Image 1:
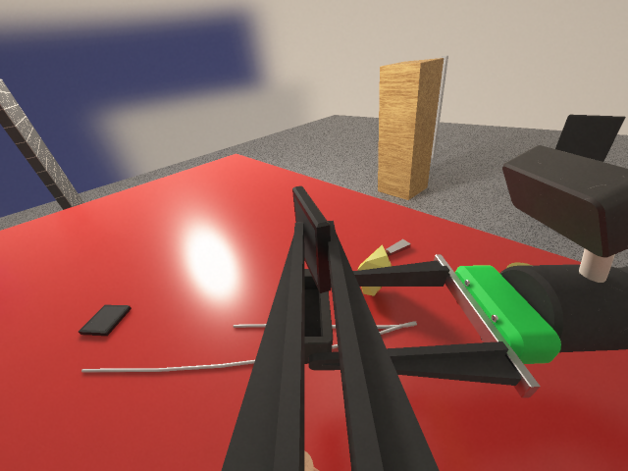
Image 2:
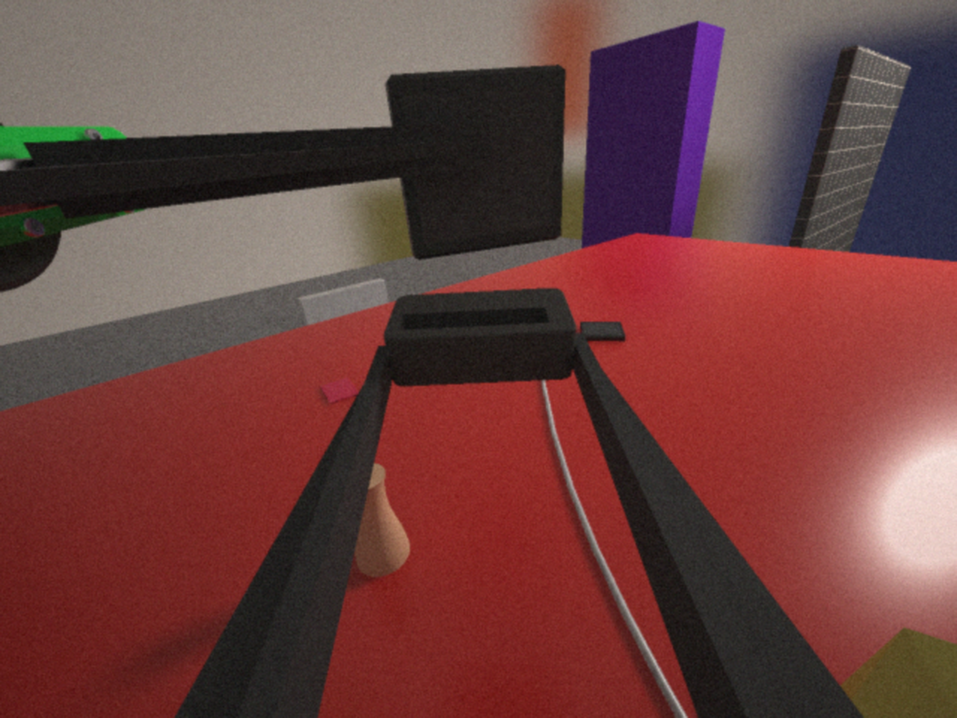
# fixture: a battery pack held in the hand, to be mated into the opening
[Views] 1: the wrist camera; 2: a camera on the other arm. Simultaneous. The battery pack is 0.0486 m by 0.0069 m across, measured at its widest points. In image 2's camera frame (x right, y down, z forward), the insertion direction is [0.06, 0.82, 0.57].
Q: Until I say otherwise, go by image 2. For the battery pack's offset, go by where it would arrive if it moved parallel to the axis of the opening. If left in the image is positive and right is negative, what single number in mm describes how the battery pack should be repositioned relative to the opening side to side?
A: +6.4 mm

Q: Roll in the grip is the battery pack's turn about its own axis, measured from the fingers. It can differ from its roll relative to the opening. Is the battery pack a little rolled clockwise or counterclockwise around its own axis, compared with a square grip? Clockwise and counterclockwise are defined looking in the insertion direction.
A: Counterclockwise

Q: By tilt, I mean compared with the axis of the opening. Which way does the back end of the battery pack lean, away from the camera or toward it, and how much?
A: Away from the camera, 5 degrees.

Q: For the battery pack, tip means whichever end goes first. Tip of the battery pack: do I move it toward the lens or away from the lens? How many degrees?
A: Away from the lens, 5°

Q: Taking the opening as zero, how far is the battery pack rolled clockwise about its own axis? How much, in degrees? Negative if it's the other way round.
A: -16

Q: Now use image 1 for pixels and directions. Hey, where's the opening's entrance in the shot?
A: (312, 302)

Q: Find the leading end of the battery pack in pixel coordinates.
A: (313, 267)

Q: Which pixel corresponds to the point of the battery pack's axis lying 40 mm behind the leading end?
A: (309, 213)

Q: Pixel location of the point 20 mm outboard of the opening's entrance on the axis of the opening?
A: (313, 280)

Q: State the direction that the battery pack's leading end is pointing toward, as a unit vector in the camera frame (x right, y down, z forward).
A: [0.05, 0.82, 0.56]

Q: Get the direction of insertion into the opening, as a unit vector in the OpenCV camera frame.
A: [-0.03, 0.84, 0.55]

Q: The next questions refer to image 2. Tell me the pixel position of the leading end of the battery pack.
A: (487, 248)

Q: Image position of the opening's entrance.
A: (473, 318)

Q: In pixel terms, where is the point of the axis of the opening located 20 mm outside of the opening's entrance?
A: (469, 265)

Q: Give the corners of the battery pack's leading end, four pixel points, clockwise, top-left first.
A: (417, 256), (550, 236), (555, 239), (419, 260)

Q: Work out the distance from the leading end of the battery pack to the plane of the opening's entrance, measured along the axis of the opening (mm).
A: 25.6 mm

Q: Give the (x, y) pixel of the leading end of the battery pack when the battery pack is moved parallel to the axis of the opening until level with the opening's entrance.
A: (490, 317)

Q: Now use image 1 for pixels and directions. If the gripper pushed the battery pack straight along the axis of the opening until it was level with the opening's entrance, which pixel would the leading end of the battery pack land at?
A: (311, 295)
